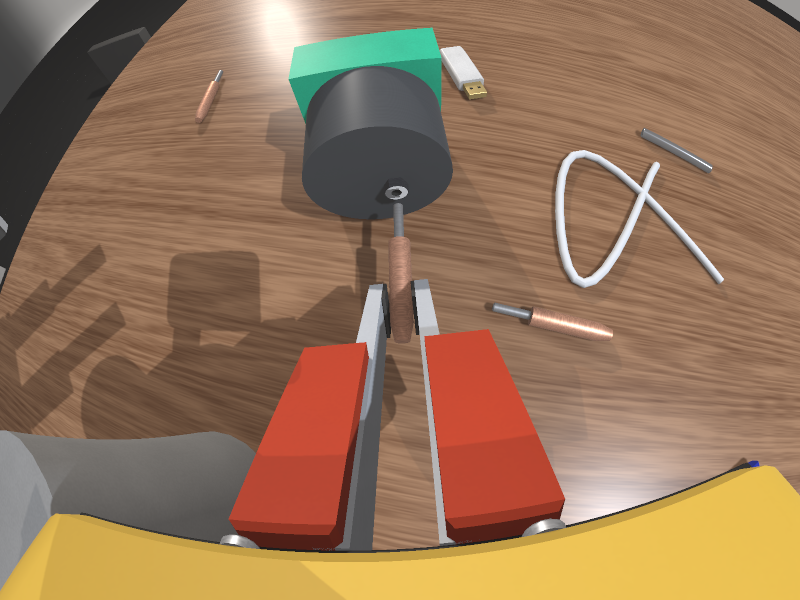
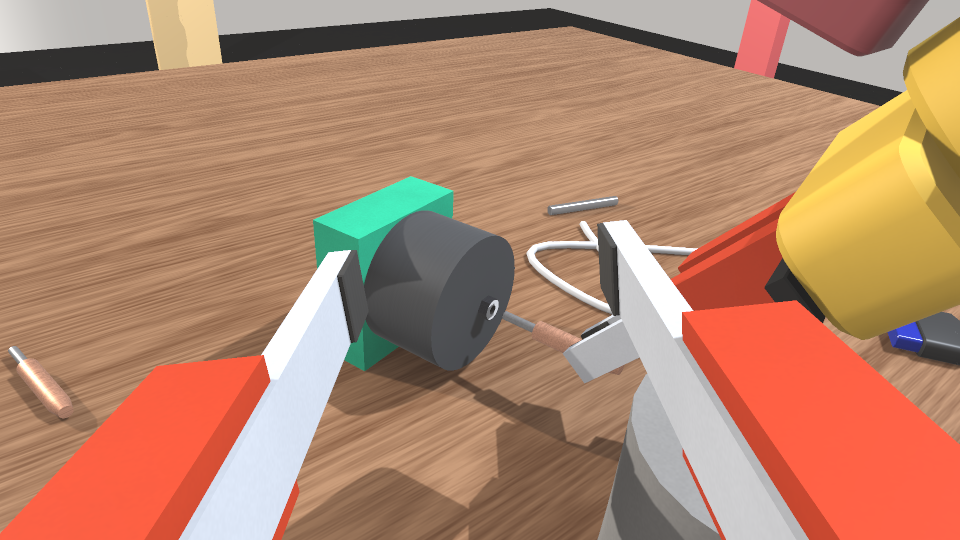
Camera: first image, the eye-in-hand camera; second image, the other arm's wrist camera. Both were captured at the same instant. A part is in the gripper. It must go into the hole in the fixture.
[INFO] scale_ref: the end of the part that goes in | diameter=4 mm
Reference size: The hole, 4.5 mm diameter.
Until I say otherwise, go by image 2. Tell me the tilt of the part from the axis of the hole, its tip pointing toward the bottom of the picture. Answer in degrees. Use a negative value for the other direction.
-1.0
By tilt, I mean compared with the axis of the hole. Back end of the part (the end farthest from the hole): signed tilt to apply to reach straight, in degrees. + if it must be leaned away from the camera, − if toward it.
3.3°
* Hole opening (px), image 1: x=396, y=192
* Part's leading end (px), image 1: x=398, y=204
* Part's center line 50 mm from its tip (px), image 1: x=401, y=318
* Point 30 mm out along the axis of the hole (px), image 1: x=402, y=255
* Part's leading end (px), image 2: x=504, y=314
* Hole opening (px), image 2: x=492, y=309
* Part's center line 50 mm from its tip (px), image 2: x=602, y=359
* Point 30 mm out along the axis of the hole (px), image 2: x=550, y=334
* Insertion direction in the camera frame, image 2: [-0.82, -0.33, 0.47]
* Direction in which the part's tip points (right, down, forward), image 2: [-0.79, -0.33, 0.52]
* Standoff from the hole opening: 6.2 mm
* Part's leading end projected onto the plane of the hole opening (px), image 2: x=492, y=309
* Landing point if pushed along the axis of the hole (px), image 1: x=396, y=192
